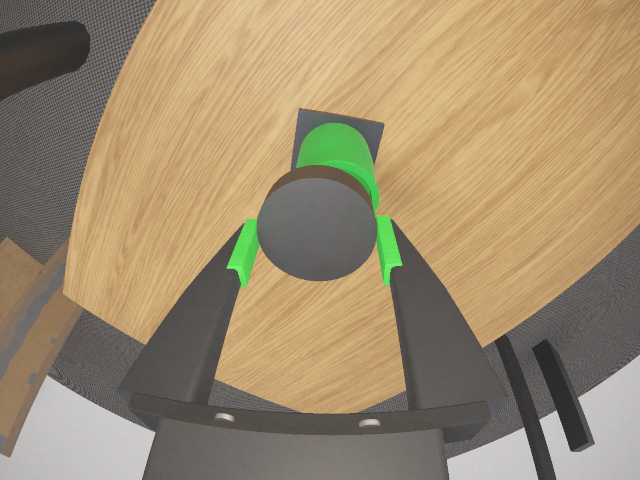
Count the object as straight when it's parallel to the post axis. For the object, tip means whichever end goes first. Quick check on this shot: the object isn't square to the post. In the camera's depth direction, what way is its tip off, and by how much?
Away from the camera, 3.3°

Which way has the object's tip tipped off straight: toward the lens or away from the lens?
Away from the lens, by 3.3°.

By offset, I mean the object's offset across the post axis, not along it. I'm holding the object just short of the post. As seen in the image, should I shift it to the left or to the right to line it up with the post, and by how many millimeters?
To the right, 9.7 mm

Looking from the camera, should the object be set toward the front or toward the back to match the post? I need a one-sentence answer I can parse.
It should be set toward the back.

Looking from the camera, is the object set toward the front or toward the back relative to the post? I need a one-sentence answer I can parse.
It is set toward the front.
